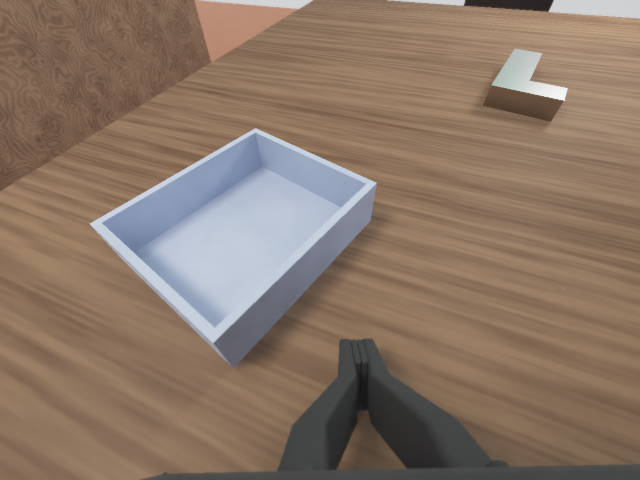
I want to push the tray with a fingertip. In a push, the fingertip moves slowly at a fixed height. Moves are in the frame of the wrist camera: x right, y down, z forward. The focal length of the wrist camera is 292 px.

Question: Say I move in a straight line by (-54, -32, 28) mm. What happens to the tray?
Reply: It slides, and turns clockwise by about 15° (seen from above).
